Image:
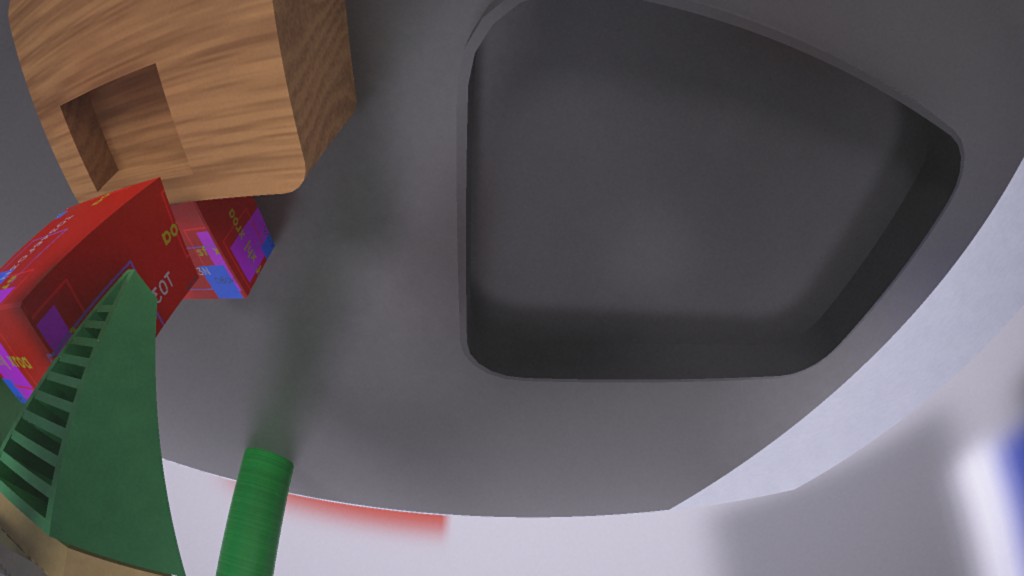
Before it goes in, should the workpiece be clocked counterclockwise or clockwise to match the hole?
clockwise
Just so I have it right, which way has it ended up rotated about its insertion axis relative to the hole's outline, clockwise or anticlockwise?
Anticlockwise
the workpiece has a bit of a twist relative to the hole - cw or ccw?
ccw
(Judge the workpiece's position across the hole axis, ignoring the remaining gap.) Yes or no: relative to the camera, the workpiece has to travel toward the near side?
Yes
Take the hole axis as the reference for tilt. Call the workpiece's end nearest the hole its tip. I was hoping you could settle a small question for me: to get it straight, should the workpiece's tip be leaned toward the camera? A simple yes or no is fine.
Yes
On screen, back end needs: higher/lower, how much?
Lower, 8.0°
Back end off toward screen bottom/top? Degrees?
Toward screen top, 8.0°
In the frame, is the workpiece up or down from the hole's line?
It's down from the line in the frame.
